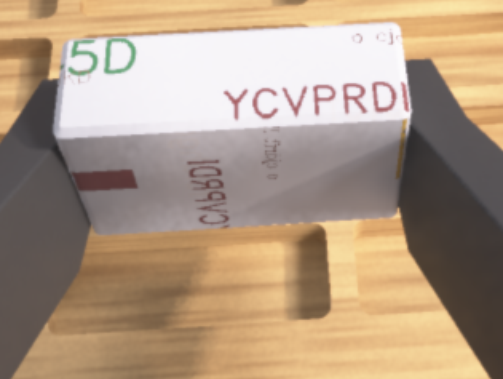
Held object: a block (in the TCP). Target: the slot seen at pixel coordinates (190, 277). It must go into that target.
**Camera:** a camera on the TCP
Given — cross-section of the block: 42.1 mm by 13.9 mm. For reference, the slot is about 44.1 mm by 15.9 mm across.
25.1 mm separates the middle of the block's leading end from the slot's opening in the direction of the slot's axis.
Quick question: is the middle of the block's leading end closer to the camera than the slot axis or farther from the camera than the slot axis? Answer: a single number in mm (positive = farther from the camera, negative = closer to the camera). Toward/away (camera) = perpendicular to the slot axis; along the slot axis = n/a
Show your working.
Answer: Bottom at (245, 183), slot at (190, 277)
Gap along the axis ≈ 25.1 mm
Pushed straight in, it lands at (254, 255)
Its miss has a component of 7.2 px farther from the camera
Scale that way ≈ 5.96 px/mm
Offset = 7.2 / 5.96 = 1.2 mm
So: 1.2

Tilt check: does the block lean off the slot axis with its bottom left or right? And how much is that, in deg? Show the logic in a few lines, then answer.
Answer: Bottom at (245, 183)
20 mm back along its center line: (237, 112)
If it were straight, that would be at (237, 110)
The difference has a component of 0.6 px left
At about 7.86 px/mm, that's 0.6 / 7.86 = 0.1 mm
Its rear end leans asin(0.1 / 20) = 0° that way
So: 0 deg

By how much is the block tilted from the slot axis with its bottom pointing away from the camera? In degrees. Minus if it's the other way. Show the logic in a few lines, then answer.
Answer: Bottom at (245, 183)
20 mm back along its center line: (237, 112)
If it were straight, that would be at (237, 110)
The difference has a component of 2.2 px closer to the camera
At about 6.78 px/mm, that's 2.2 / 6.78 = 0.3 mm
Its rear end leans asin(0.3 / 20) = 1° that way, so its bottom points farther from the camera
So: 1

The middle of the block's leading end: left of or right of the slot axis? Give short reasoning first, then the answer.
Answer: Bottom at (245, 183), slot at (190, 277)
Gap along the axis ≈ 25.1 mm
Pushed straight in, it lands at (254, 255)
Its miss has a component of 66.7 px right
Scale that way ≈ 6.31 px/mm
Offset = 66.7 / 6.31 = 10.6 mm
So: right
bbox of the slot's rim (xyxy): [46, 222, 332, 336]
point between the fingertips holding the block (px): (242, 132)
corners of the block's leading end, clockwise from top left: (106, 153), (382, 137), (390, 214), (101, 231)
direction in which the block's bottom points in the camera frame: [0.00, 0.62, 0.78]
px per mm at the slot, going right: 6.4
